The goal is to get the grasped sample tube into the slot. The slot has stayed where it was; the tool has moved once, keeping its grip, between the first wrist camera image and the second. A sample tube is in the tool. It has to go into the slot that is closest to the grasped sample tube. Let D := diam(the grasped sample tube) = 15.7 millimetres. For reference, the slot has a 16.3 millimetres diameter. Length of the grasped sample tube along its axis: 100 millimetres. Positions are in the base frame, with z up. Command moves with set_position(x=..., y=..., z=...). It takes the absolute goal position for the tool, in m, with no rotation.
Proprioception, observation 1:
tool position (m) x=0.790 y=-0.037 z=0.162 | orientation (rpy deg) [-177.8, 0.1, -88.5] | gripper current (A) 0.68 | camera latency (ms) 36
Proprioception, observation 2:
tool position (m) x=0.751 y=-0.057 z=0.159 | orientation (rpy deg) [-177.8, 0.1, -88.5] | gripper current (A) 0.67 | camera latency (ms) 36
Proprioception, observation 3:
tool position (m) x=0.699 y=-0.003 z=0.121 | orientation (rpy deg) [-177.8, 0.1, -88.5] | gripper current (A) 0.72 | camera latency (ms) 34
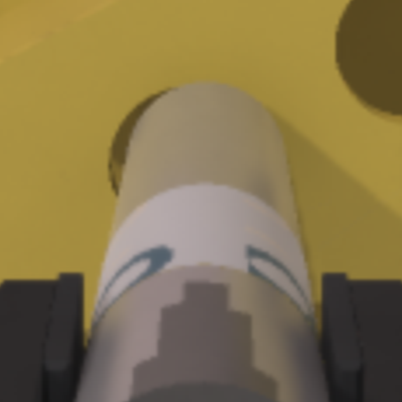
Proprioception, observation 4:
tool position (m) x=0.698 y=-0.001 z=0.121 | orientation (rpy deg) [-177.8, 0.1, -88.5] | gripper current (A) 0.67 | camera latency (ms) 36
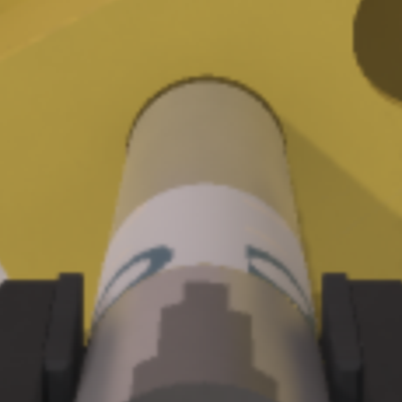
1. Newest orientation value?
[-177.8, 0.1, -88.5]
